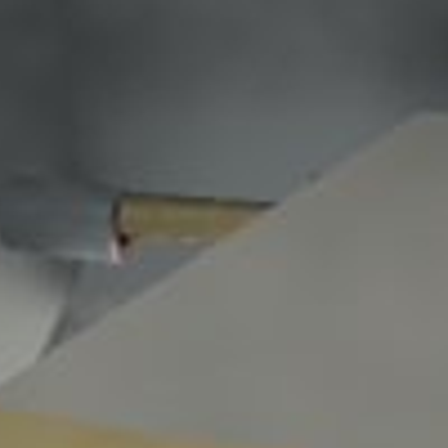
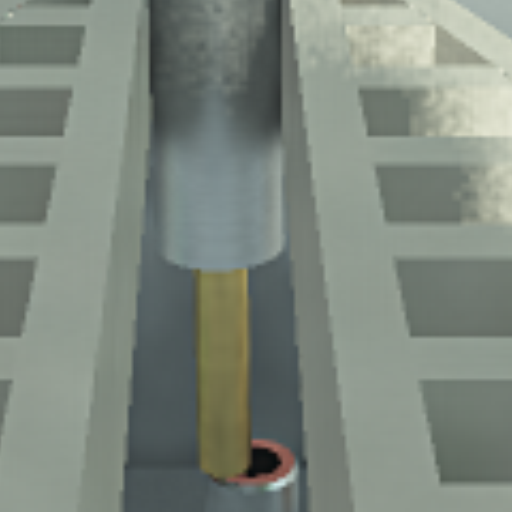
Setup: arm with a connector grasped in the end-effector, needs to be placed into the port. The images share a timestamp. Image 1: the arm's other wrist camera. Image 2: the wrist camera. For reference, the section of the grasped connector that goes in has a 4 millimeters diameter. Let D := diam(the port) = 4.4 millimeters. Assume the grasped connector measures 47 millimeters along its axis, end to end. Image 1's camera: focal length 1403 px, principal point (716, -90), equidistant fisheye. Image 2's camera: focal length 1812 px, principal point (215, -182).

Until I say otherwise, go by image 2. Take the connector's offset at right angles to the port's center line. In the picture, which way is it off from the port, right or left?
left
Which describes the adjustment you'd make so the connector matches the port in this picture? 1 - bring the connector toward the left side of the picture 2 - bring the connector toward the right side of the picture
2
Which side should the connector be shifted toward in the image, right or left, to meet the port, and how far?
Right, 2 mm
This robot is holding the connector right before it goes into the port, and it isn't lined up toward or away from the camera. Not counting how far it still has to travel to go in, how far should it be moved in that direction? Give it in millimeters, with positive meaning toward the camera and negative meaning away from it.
-1 mm
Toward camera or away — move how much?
1 mm away from the camera.
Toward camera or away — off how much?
1 mm toward the camera.
